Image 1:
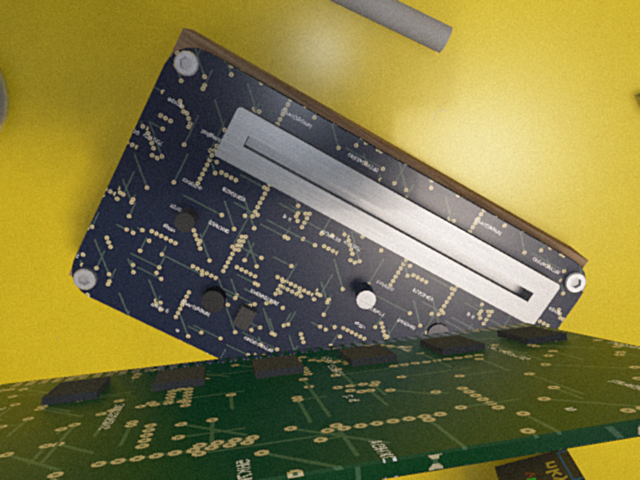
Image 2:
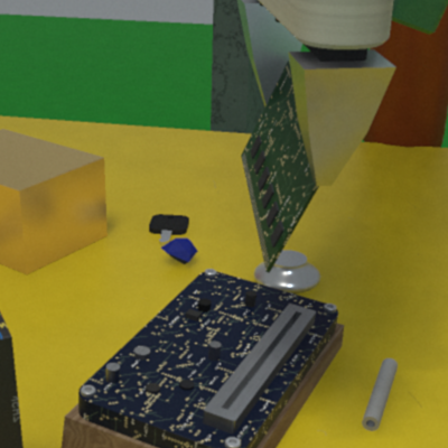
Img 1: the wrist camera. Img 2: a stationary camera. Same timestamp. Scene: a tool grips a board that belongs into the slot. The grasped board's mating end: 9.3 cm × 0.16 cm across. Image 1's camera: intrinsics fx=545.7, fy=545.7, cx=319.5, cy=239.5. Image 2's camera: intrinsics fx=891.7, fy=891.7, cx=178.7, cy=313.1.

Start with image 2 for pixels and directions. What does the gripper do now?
Tilt the board's back end 19° to the left and 6° further from the camera, pivoting on its leading end. Twist it 32° clockwise, as seen from its back end. Move the board 14 mm to the right and 27 mm nearer to the camera. Then push it straight in.
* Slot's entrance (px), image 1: [395, 223]
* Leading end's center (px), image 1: [288, 354]
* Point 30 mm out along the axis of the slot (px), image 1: [415, 254]
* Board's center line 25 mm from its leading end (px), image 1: [311, 387]
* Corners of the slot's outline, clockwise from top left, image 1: [251, 137], [531, 291], [525, 301], [245, 147]
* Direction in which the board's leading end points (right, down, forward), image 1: [-0.18, 0.03, 0.98]
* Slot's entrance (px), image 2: [265, 356]
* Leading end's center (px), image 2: [253, 209]
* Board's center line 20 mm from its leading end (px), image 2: [272, 174]
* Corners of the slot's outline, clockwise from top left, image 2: [295, 312], [301, 313], [228, 408], [221, 406]
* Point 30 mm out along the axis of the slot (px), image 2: [272, 300]
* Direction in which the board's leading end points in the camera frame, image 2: [-0.37, 0.71, 0.60]
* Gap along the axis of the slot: 62 mm
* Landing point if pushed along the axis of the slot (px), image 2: [240, 323]
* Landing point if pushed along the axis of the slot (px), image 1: [294, 253]

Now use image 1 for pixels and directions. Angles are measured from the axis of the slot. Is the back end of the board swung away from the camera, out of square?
No

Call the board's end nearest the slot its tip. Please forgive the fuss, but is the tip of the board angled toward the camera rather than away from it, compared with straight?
No
